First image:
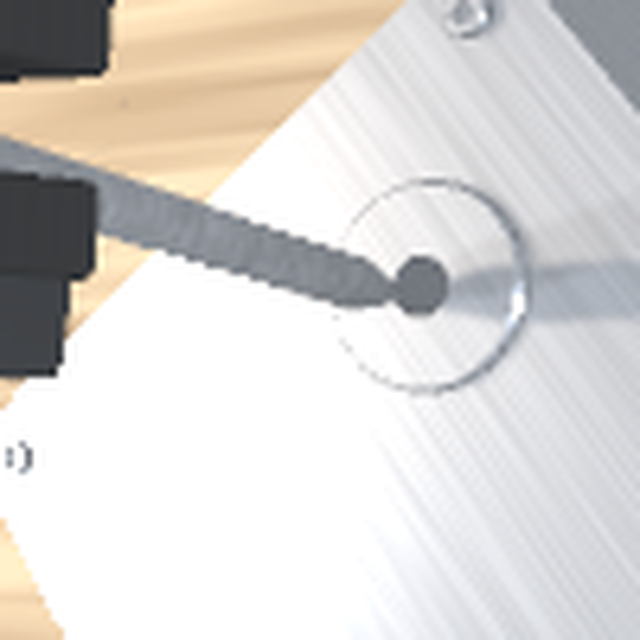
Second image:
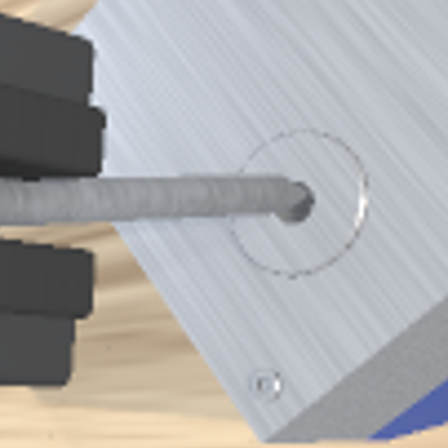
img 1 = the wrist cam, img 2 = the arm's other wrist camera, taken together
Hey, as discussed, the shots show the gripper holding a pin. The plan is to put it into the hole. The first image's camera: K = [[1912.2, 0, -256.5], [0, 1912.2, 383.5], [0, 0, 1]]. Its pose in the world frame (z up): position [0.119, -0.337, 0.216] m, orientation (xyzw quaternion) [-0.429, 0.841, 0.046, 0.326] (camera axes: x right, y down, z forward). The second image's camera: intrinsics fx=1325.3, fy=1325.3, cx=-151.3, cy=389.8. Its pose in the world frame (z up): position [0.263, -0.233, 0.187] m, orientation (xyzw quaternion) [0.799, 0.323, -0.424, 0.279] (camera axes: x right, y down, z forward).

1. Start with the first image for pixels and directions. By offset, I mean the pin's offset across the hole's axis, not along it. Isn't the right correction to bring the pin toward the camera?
Yes
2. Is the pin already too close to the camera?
No
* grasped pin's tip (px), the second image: [305, 193]
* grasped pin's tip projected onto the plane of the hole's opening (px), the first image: [402, 298]
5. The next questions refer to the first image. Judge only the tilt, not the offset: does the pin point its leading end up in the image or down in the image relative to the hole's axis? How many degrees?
7° down
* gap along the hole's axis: 0.2 mm
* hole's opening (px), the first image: [420, 286]
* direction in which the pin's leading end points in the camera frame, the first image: [0.76, 0.15, 0.63]
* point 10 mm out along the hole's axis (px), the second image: [253, 193]
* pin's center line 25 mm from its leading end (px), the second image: [197, 196]
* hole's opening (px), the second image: [293, 202]
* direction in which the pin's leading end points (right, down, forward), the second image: [0.73, -0.12, 0.68]
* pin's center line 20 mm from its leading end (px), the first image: [266, 255]
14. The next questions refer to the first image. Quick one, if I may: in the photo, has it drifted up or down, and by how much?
Down, 1.2 mm
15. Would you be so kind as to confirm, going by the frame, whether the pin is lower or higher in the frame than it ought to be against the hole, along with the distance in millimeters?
Lower, 1.2 mm
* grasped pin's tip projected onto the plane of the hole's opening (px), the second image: [306, 193]
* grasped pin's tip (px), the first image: [401, 298]
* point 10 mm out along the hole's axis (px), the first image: [354, 280]
